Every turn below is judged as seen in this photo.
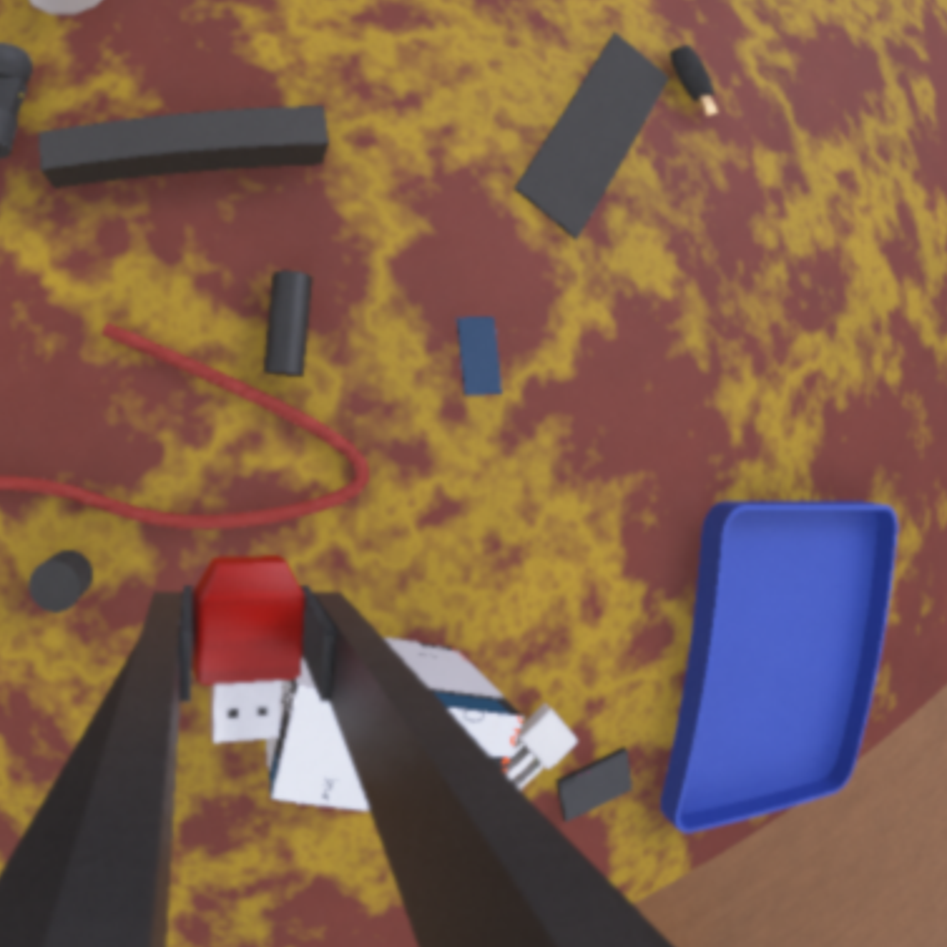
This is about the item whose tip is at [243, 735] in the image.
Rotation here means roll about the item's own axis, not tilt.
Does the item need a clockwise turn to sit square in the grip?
yes
